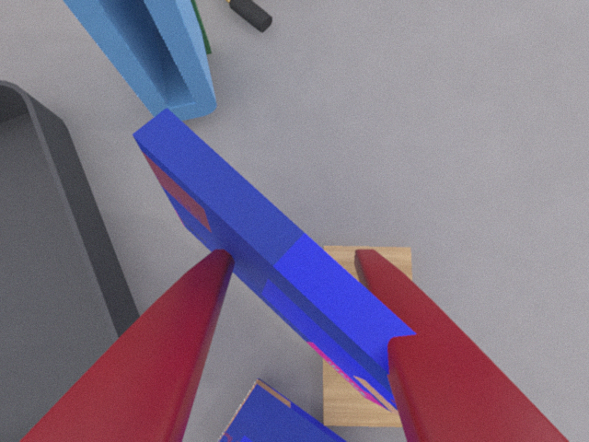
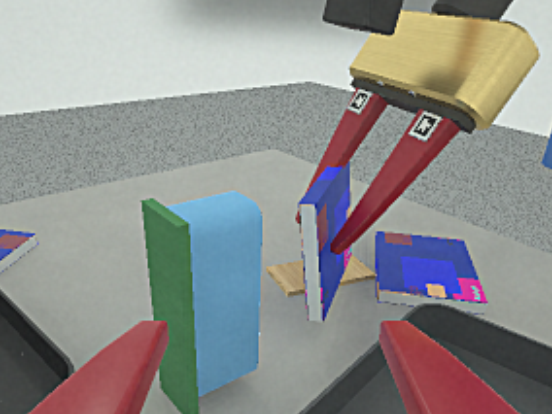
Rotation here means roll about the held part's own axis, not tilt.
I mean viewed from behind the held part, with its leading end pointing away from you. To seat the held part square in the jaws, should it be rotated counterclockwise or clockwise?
Counterclockwise
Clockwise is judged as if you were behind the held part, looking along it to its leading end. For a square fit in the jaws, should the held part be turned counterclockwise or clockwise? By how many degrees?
Counterclockwise, 11 degrees
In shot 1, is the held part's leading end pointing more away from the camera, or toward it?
Away
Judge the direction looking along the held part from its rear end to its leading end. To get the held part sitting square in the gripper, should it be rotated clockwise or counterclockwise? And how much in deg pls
Counterclockwise, 11 degrees
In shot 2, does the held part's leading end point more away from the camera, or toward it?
Toward
